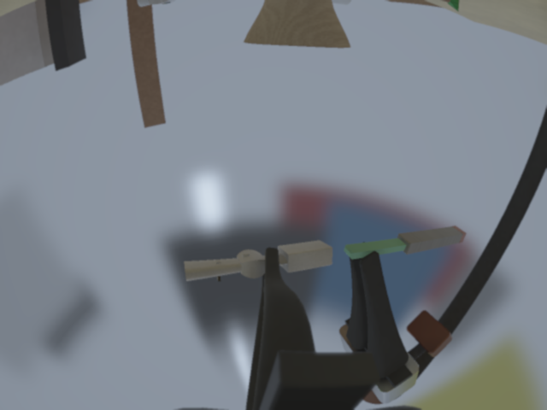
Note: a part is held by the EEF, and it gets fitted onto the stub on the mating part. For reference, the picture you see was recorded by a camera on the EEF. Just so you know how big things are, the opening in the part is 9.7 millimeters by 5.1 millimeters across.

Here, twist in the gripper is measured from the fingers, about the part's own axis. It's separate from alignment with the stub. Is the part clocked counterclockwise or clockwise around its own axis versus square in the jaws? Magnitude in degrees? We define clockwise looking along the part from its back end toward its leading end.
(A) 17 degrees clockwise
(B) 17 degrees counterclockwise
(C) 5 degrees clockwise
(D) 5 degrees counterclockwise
B

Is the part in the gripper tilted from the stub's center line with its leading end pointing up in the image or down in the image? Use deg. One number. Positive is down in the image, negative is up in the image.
-3

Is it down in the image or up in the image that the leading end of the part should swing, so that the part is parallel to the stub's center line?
Down

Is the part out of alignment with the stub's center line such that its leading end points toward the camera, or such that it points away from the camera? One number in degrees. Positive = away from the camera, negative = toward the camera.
-3

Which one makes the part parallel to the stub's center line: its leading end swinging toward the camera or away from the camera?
Away

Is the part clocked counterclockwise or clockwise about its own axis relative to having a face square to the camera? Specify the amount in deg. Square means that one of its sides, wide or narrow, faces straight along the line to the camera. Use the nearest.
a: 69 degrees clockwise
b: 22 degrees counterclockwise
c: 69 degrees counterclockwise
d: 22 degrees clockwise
d

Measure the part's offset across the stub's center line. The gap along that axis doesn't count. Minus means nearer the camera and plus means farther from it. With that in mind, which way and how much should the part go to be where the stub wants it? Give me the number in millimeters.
+6.5 mm

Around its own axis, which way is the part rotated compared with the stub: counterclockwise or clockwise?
Counterclockwise

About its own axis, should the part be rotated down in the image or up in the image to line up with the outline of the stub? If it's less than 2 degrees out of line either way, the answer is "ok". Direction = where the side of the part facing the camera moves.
Down

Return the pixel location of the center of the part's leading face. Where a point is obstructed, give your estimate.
[325, 252]

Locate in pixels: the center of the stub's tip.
[347, 252]

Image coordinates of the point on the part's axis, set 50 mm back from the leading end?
[234, 265]

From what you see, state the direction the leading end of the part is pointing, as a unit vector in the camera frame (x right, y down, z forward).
[0.94, -0.07, 0.32]

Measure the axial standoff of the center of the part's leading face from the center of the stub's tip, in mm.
19.2 mm

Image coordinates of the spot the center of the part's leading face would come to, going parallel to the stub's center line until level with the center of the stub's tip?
[353, 248]

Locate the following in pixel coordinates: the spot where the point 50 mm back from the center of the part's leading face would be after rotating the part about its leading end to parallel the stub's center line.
[235, 260]

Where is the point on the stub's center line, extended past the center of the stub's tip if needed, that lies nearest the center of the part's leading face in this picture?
[319, 255]
